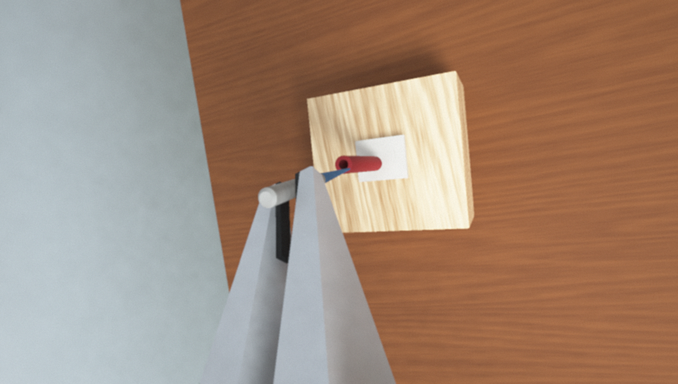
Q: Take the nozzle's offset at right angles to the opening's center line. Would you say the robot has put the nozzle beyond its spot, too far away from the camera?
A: No
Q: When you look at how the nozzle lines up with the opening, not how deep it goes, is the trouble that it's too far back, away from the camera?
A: No
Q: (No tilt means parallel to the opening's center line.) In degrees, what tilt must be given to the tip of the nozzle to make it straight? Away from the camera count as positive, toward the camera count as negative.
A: -5°
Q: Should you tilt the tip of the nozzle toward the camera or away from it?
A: toward
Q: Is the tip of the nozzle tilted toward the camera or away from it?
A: away
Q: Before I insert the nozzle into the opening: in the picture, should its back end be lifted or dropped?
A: Lifted
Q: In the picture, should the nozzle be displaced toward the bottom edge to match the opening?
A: No
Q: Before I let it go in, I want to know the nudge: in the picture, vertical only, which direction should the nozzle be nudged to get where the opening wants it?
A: Up
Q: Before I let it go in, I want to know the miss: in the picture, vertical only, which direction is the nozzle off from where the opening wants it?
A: Down
